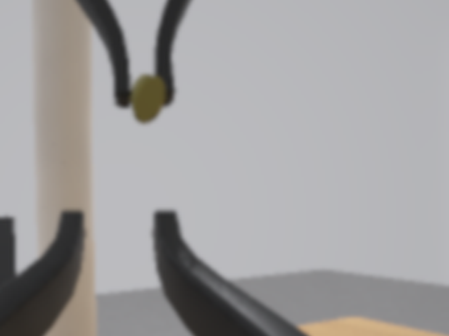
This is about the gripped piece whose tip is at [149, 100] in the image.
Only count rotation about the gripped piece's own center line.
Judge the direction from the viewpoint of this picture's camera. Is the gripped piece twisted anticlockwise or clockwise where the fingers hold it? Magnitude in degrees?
Clockwise, 20 degrees
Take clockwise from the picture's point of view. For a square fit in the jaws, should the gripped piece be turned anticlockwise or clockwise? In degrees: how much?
Anticlockwise, 20 degrees
